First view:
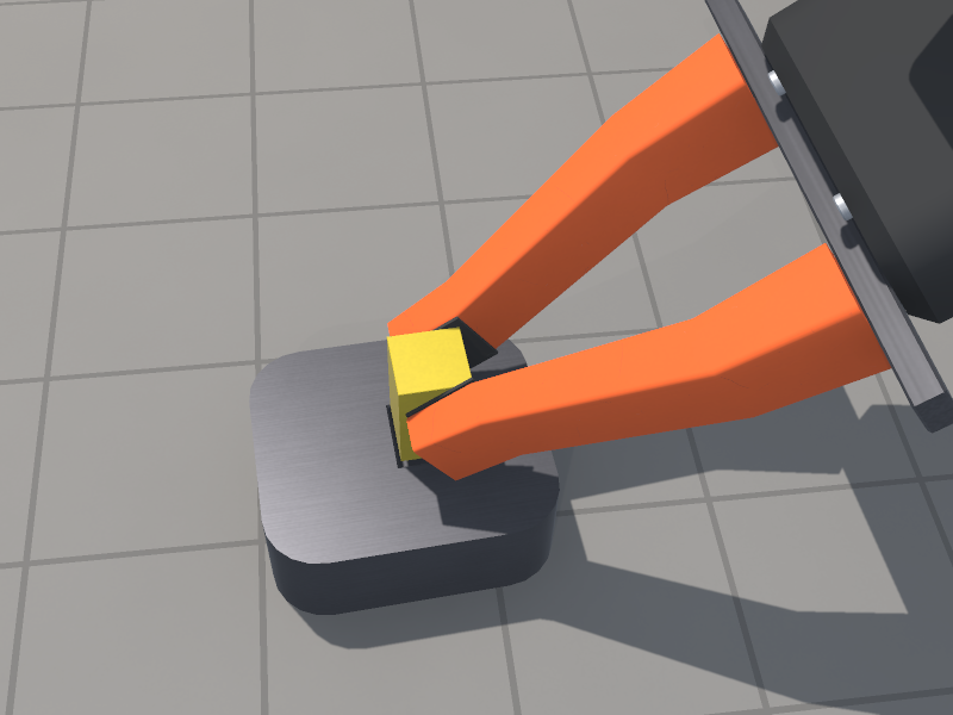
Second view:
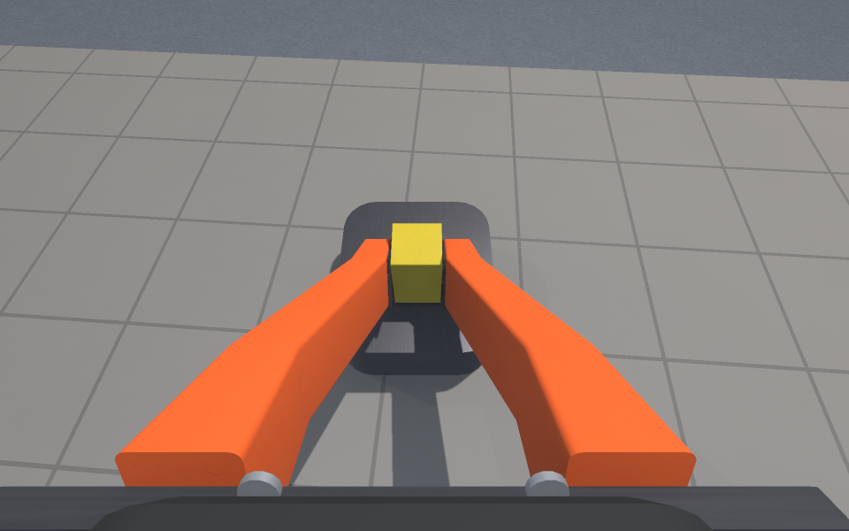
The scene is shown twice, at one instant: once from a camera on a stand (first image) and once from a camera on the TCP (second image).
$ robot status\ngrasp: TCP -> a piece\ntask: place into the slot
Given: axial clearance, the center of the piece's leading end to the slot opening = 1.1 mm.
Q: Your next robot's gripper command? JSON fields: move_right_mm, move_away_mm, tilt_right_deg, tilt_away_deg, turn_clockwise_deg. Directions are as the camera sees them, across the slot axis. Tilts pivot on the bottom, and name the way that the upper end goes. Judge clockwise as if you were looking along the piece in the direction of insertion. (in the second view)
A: {"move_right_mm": 0.0, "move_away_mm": 0.0, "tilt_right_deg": 0, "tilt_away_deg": 0, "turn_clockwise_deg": 0}
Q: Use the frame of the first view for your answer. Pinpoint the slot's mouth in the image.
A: (430, 430)
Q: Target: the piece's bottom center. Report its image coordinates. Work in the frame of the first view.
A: (430, 427)
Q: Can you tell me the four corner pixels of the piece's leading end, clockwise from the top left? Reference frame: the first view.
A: (390, 404), (458, 395), (471, 451), (401, 461)
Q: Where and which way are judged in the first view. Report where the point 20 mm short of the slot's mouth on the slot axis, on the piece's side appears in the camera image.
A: (429, 375)
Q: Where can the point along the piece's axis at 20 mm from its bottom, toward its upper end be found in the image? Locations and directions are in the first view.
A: (429, 372)
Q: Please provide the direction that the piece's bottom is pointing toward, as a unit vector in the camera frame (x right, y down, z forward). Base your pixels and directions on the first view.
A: [-0.02, 0.62, 0.78]
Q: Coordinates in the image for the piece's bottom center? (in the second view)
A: (417, 283)
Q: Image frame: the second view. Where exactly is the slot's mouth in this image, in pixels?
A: (417, 284)
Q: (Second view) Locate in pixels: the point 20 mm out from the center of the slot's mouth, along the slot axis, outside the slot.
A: (416, 253)
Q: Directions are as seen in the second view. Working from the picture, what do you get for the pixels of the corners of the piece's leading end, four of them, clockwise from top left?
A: (396, 264), (439, 264), (440, 302), (395, 302)
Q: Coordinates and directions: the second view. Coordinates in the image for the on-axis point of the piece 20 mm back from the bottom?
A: (417, 251)
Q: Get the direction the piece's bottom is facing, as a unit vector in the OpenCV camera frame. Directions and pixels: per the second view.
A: [0.00, 0.53, 0.85]
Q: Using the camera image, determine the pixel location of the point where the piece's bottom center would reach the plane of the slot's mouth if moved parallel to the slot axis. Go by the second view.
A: (418, 284)
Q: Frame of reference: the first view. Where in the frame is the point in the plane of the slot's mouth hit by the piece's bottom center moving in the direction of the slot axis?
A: (430, 430)
